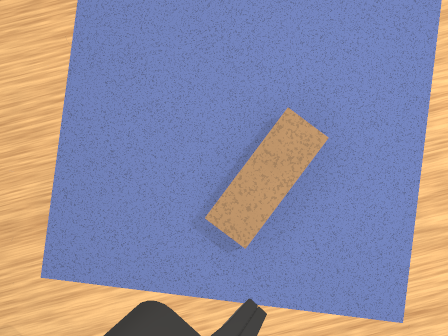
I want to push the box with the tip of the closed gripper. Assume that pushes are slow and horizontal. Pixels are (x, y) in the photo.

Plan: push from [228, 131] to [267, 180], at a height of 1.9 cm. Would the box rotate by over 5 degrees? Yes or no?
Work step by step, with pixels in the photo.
In the photo, it goes mostly down.
The center of mass is at [267, 177].
The push's line passes through the center of mass.
Pushing down, through the center of mass, slides it with almost no turn.
Answer: No
